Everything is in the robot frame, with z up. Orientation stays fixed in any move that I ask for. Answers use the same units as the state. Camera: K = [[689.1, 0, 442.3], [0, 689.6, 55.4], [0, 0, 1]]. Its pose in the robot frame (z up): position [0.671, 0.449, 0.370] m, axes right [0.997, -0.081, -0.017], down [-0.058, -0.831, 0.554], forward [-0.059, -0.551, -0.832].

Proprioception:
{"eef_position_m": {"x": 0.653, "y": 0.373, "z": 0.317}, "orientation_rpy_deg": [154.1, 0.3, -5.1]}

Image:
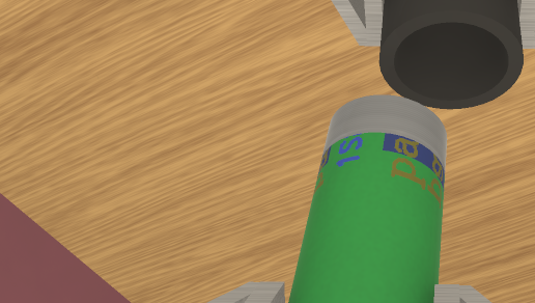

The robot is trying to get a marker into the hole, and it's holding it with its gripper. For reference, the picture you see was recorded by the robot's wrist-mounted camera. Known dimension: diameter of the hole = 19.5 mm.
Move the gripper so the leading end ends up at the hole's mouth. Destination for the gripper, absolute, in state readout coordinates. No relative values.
{"x": 0.663, "y": 0.378, "z": 0.306}
